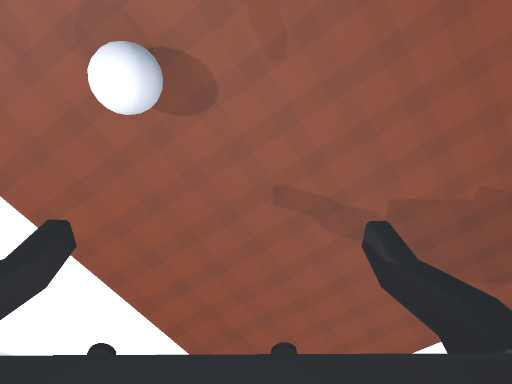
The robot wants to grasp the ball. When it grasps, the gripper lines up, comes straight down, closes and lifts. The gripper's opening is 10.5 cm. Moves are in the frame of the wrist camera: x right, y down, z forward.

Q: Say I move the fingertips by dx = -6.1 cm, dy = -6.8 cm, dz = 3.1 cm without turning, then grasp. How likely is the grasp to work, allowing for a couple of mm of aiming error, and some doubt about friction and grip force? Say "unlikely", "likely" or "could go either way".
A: likely
